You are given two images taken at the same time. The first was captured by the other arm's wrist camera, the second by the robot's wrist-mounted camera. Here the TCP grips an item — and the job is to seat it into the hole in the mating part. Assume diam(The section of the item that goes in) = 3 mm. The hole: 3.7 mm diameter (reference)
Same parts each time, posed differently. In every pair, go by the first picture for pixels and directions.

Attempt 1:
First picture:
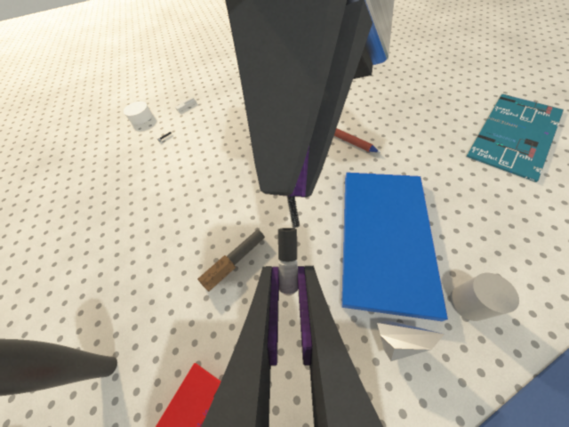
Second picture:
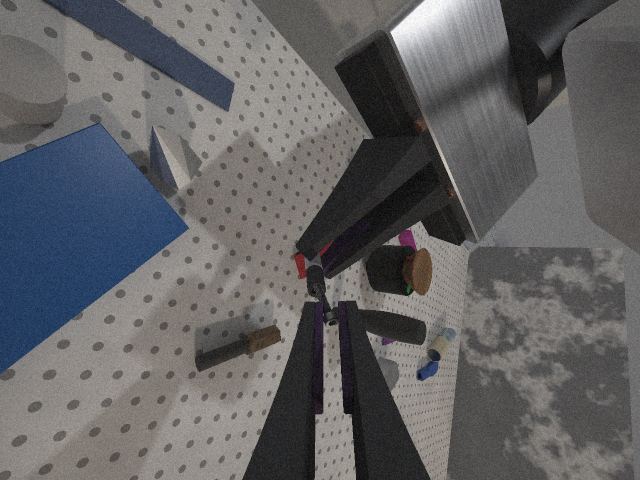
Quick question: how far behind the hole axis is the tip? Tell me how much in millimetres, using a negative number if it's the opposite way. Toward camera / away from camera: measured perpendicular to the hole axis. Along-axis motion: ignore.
-2.0

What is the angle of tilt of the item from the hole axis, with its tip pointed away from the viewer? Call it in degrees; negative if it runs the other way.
7
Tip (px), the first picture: (296, 226)
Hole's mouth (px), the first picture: (287, 229)
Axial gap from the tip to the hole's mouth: 1.4 mm

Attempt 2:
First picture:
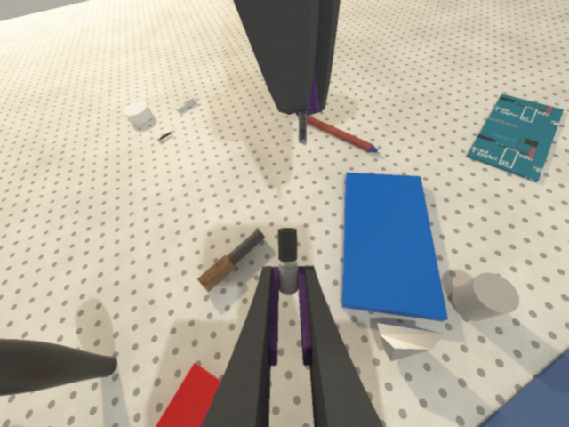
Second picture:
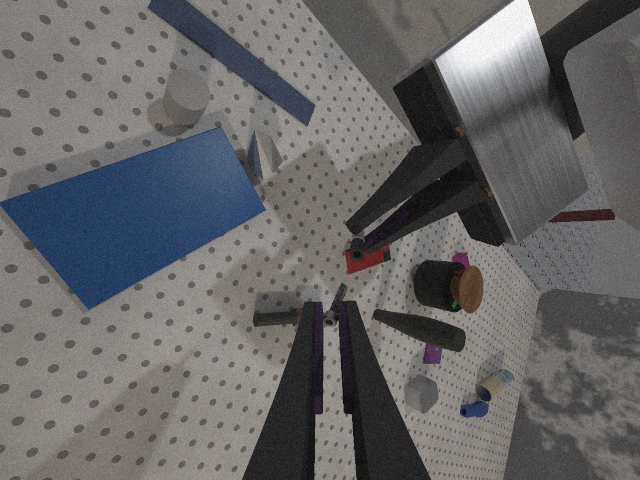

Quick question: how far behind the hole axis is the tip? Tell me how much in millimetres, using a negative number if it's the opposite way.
1.4

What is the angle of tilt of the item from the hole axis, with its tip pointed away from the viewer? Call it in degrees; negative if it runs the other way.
-14
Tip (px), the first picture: (302, 142)
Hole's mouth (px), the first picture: (287, 229)
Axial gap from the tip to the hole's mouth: 30.2 mm

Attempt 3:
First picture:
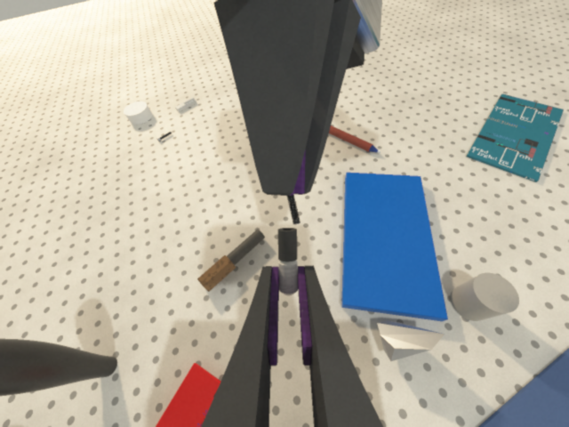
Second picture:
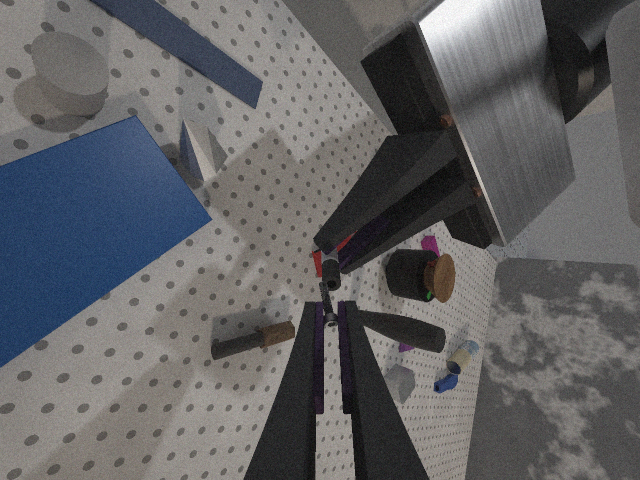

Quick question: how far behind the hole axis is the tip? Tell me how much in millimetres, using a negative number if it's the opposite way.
1.7

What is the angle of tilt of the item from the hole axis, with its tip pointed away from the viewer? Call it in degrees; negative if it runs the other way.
2
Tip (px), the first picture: (296, 223)
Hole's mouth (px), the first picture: (287, 229)
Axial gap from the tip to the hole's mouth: 1.8 mm

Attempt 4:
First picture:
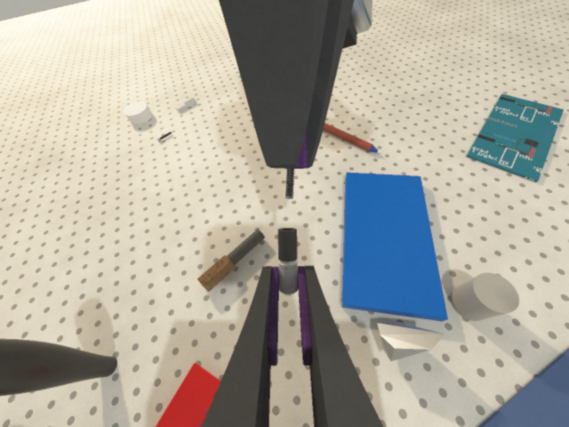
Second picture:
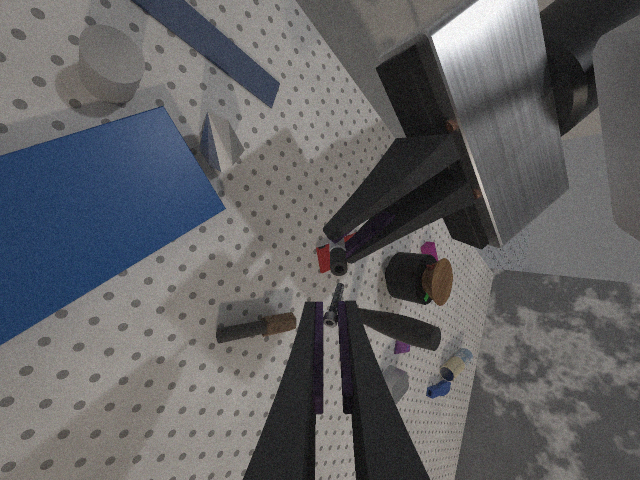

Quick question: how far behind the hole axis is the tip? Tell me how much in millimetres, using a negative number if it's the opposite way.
-0.7

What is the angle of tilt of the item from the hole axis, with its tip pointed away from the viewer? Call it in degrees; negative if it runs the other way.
-15
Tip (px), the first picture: (289, 198)
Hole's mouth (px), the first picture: (287, 229)
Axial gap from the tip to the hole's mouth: 11.1 mm
